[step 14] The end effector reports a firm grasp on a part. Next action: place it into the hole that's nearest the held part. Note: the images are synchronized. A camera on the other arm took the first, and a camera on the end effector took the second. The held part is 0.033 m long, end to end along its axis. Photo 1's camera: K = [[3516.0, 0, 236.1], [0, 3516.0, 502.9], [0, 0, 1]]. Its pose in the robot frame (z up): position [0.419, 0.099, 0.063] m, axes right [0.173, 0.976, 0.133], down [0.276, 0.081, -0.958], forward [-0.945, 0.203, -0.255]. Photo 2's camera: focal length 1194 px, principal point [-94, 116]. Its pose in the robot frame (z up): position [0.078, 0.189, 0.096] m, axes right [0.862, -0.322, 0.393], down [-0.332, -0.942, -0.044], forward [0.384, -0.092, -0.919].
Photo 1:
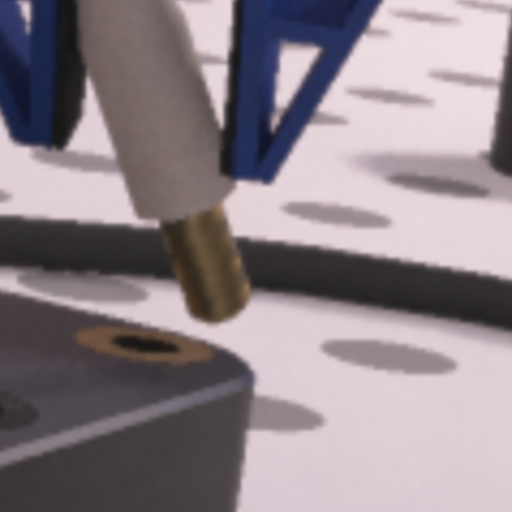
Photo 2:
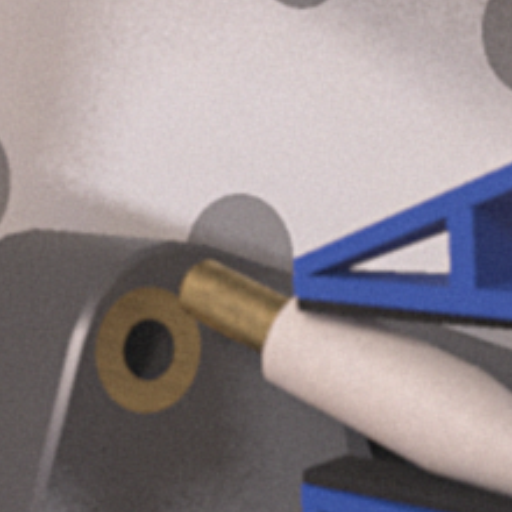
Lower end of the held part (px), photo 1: [222, 312]
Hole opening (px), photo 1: [144, 345]
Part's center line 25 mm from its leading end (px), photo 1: [135, 41]
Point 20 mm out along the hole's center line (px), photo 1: [175, 111]
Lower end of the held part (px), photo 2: [192, 283]
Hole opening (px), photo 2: [148, 349]
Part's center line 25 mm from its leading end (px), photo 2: [448, 416]
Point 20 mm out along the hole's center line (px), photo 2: [293, 383]
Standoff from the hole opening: 4.3 mm
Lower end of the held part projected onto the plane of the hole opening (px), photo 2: [165, 279]
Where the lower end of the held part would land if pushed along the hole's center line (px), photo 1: [215, 362]
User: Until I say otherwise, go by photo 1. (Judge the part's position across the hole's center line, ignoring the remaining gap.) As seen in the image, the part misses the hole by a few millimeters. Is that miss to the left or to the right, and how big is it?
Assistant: To the right, 6.1 mm
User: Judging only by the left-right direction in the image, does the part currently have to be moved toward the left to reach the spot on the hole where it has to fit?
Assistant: Yes
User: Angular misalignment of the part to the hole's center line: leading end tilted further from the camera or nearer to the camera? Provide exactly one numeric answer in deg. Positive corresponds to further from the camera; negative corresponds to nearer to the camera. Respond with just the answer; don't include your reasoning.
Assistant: 15
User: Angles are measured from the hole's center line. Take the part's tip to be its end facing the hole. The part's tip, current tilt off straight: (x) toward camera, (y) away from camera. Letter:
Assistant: y
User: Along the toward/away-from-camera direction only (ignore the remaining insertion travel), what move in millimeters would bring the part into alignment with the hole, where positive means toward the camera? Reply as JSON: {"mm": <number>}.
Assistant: {"mm": -3.0}
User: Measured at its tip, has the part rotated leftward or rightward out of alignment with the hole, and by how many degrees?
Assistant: Rightward, 23°
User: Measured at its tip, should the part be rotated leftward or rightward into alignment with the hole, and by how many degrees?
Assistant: Leftward, 23°
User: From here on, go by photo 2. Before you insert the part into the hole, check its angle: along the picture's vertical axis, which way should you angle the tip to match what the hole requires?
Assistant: Down
